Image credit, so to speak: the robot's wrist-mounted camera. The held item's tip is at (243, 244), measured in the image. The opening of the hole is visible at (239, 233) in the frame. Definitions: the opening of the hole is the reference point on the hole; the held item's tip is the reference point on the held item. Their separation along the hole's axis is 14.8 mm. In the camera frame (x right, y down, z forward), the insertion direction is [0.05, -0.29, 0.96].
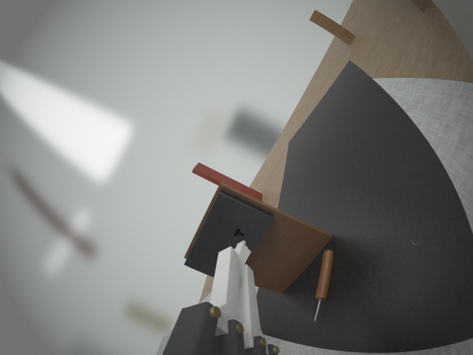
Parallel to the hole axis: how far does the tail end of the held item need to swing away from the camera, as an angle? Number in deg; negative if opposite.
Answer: -5
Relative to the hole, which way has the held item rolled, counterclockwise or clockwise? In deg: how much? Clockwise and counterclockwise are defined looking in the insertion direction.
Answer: Unclear from this view: probably between 24° clockwise and 10° counterclockwise. I'd look again from closer, or from another side.
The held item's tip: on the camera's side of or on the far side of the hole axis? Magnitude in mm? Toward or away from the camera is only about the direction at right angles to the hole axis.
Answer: Camera's side, 0.3 mm
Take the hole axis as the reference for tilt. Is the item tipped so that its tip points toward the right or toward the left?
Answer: Its tip points toward the right.
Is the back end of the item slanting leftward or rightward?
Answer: It slants leftward.
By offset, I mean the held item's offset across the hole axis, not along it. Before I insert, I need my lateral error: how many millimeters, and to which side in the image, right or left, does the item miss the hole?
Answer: 3.6 mm, right
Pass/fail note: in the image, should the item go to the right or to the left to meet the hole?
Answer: To the left
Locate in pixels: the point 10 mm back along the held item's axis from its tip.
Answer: (240, 253)
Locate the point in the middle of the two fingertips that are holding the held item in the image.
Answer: (236, 262)
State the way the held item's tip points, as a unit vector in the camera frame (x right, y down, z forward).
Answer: [0.28, -0.35, 0.89]
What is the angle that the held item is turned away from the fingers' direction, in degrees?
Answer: 17°
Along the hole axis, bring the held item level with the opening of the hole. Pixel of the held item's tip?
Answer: (244, 233)
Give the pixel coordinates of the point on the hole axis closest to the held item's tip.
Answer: (238, 244)
